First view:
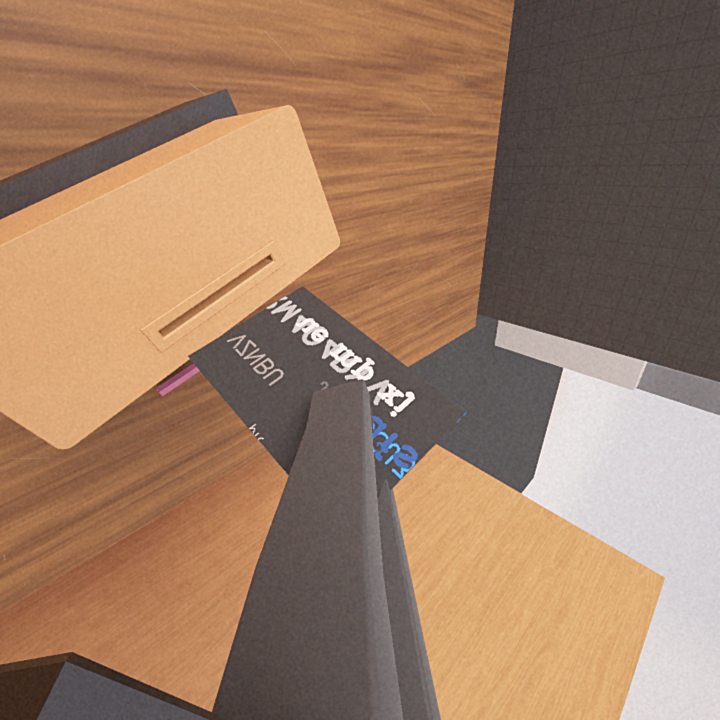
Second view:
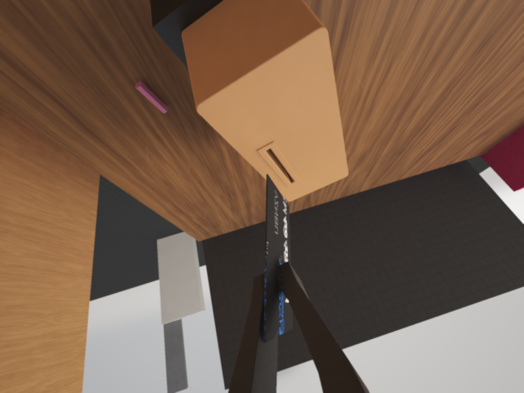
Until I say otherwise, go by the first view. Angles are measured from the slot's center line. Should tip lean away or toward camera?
away
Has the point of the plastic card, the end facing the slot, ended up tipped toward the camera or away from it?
Toward the camera
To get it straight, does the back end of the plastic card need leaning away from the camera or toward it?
Toward the camera
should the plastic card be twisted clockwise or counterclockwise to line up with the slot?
counterclockwise
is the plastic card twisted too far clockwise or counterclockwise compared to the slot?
clockwise
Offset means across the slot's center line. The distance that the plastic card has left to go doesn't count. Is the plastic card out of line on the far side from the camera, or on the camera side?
On the far side from the camera, 6.9 mm.
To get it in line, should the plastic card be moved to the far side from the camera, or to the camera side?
To the camera side, 6.9 mm.
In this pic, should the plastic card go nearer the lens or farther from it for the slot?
Nearer
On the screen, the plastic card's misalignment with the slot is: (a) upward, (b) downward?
(b) downward
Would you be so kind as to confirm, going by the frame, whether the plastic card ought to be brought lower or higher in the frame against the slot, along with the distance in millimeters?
Higher, 4.0 mm
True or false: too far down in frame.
True
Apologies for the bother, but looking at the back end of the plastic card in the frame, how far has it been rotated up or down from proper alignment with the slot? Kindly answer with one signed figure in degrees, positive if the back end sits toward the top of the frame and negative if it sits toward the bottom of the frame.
-12°
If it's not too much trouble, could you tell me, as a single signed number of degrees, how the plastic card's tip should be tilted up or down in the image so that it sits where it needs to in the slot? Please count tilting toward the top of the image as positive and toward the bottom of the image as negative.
-12°
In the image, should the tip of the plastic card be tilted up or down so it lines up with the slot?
down
